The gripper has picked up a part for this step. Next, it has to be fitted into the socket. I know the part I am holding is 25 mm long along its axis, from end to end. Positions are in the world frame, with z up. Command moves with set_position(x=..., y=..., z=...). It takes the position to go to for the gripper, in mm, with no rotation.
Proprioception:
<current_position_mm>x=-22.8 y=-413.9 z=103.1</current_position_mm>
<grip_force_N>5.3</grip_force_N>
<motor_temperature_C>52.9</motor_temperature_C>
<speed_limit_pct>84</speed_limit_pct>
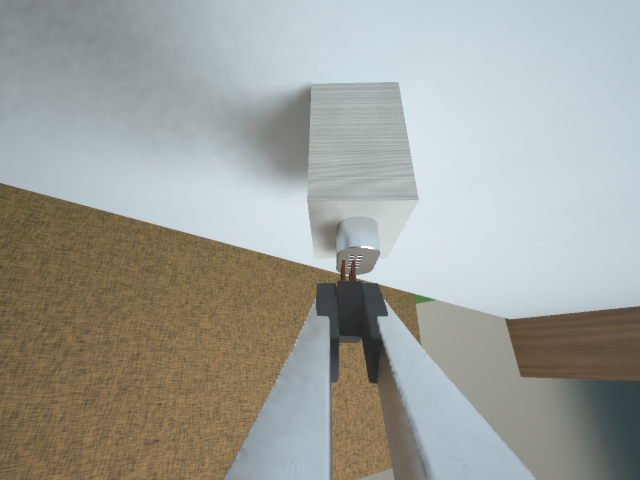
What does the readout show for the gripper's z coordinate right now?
103.1

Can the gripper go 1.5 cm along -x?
set_position(x=-37.8, y=-413.9, z=103.1)
